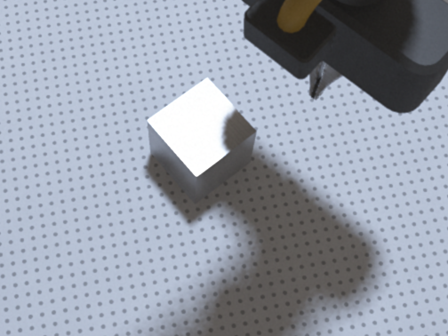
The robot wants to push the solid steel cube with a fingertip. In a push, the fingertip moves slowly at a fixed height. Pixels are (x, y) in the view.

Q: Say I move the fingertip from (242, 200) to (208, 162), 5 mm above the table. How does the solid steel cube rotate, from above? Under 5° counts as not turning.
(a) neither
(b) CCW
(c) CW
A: a
